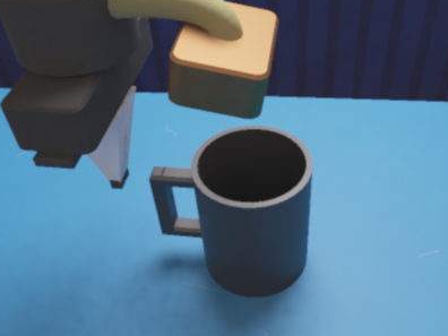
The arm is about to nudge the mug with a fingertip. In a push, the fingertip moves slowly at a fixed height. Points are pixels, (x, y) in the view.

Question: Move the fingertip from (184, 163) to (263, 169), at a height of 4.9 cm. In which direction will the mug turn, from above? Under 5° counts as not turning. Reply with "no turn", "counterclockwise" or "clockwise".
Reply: clockwise
